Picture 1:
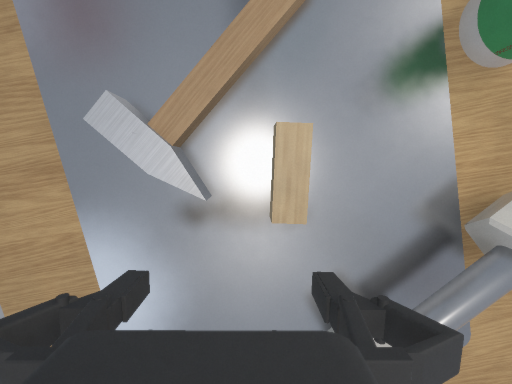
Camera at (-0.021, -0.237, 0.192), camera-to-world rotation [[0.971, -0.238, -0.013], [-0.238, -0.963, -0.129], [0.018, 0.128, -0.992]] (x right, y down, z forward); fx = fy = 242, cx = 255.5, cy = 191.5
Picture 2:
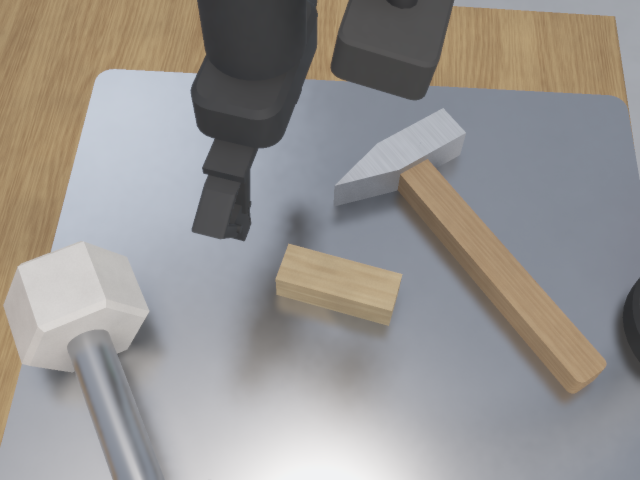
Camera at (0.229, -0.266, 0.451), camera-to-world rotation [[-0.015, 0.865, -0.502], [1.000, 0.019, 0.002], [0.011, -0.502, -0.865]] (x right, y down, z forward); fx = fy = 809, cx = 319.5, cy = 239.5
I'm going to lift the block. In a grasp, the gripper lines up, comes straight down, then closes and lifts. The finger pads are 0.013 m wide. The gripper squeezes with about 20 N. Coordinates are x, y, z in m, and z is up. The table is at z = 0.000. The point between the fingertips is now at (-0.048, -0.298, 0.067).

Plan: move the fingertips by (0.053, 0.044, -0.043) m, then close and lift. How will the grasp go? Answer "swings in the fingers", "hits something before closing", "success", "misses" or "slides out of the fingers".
misses

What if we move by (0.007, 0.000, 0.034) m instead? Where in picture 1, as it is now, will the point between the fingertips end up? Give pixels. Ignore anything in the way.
(241, 319)

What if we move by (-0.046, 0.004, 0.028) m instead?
(120, 331)

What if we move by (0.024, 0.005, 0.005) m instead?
(273, 267)

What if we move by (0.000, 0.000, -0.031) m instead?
(235, 259)

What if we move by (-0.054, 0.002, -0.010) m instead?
(143, 291)

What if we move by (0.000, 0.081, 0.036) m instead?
(165, 123)

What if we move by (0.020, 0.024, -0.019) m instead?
(255, 222)
